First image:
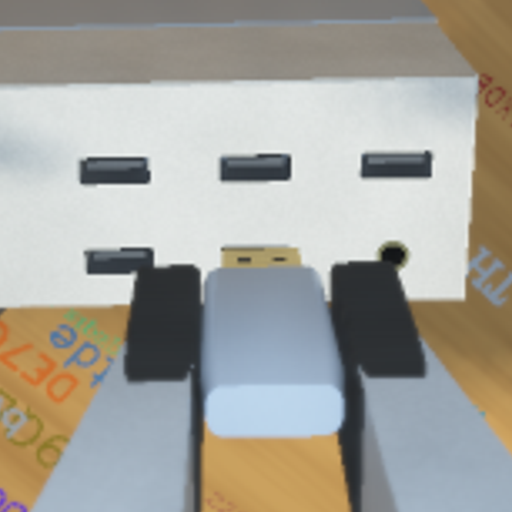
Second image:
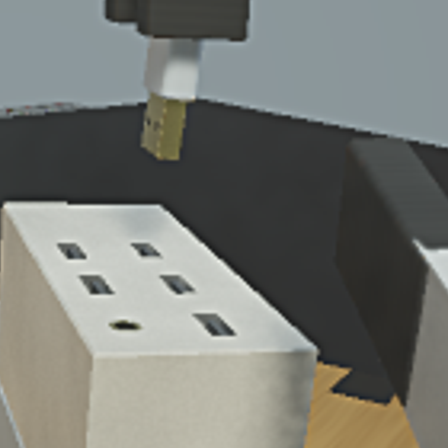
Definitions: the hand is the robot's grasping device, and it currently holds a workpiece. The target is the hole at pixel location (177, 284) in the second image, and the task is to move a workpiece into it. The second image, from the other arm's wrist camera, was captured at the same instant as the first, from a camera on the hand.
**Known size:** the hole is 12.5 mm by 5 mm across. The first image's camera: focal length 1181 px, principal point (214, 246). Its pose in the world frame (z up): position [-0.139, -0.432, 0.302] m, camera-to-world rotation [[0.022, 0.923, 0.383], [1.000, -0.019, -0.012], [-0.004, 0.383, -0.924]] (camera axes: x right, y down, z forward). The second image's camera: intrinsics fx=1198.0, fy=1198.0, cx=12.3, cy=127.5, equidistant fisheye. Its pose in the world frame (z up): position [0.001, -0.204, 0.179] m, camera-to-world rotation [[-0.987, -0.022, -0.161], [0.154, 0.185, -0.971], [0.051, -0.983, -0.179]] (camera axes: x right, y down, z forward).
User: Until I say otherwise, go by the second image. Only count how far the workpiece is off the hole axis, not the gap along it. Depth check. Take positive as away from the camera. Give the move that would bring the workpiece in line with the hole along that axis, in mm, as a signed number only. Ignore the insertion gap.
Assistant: +2
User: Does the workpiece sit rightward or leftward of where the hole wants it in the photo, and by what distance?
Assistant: Leftward, 6 mm
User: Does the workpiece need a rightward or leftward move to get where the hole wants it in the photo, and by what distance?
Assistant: Rightward, 6 mm
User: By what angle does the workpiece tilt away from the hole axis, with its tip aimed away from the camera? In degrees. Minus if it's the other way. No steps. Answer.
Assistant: -1
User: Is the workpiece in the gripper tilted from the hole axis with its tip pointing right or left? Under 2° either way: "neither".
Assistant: Left
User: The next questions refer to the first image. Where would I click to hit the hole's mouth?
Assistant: (255, 168)
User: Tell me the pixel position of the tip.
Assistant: (260, 261)
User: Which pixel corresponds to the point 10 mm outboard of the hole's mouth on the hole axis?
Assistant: (256, 187)
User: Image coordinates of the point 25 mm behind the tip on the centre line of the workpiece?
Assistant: (266, 322)
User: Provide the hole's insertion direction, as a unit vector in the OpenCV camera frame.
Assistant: [0.00, -0.38, 0.92]
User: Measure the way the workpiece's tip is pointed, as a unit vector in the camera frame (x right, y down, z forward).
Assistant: [0.01, -0.31, 0.95]
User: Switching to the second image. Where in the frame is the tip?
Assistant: (159, 153)
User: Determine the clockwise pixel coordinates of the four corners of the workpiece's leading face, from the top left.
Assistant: (140, 146), (162, 148), (178, 160), (156, 158)
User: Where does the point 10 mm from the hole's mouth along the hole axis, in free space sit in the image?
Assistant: (181, 237)
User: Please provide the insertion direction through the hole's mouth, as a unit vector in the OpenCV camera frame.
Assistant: [-0.05, 0.98, 0.18]
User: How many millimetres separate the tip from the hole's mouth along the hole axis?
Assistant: 27 mm
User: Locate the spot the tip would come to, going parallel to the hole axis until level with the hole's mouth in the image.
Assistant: (149, 284)
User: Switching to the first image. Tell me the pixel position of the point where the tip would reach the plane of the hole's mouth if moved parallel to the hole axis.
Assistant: (255, 200)
